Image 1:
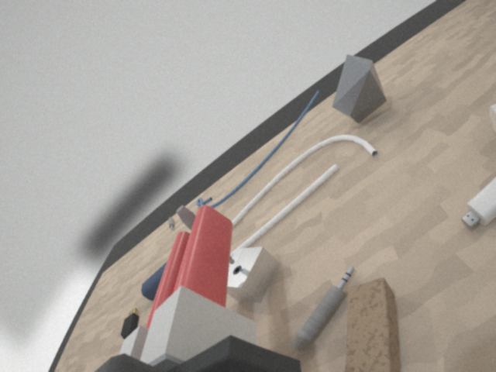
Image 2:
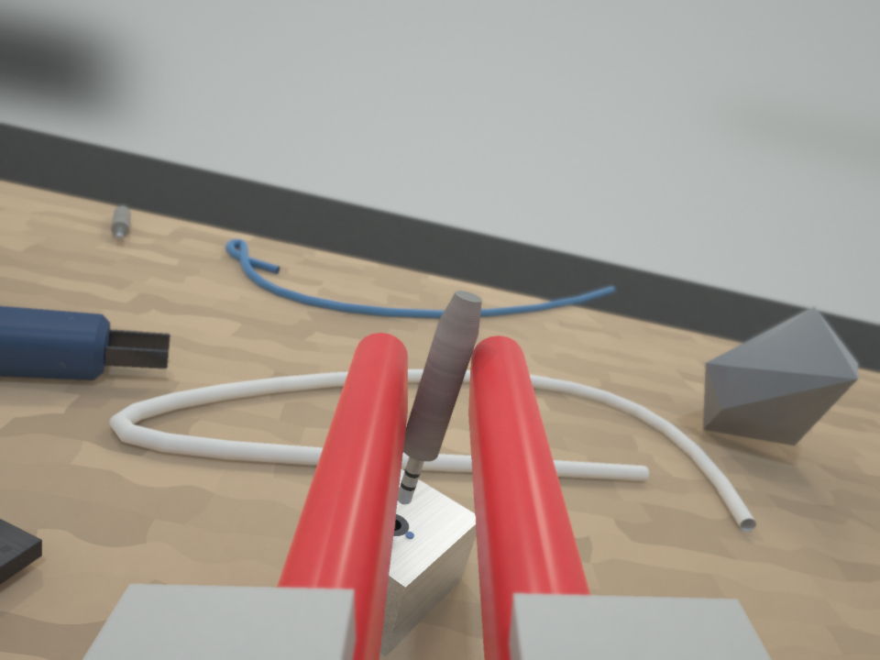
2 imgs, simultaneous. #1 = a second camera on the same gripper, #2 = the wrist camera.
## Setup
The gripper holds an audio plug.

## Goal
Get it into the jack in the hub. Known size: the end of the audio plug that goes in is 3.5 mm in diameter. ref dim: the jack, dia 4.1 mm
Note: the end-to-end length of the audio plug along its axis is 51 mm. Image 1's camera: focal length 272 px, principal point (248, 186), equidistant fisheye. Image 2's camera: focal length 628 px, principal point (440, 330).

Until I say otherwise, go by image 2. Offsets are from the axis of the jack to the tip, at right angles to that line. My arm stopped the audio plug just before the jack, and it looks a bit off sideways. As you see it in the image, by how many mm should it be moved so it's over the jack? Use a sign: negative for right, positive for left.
+1.0 mm

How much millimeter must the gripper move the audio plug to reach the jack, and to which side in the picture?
1.0 mm to the left

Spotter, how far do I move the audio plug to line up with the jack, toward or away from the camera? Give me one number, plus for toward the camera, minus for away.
+1.8 mm

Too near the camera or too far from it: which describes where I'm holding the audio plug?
Too far from it.

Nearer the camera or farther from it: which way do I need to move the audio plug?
Nearer the camera.

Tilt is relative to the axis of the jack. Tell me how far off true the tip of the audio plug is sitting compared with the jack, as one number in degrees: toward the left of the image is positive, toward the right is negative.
2°

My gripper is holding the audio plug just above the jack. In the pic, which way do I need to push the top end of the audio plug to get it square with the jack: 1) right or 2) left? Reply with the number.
2

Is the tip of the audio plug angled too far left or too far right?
Too far left
